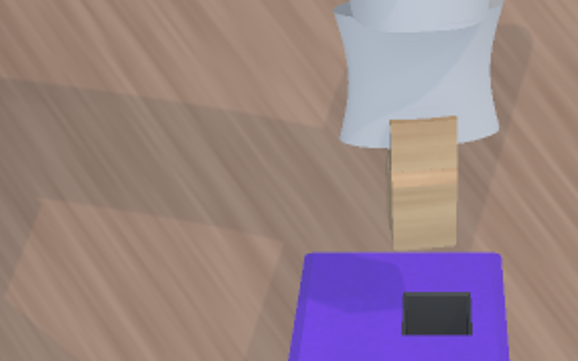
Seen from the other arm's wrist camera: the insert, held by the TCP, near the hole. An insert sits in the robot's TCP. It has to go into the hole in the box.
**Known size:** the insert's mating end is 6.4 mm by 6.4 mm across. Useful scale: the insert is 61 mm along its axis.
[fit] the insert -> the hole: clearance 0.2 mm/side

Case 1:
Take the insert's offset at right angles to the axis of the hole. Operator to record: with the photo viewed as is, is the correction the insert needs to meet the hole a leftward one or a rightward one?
Rightward
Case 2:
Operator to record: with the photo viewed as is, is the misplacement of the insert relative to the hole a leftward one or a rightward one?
Leftward
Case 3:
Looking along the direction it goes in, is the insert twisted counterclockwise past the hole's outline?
Yes.
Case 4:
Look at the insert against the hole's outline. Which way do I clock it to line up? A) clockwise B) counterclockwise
A
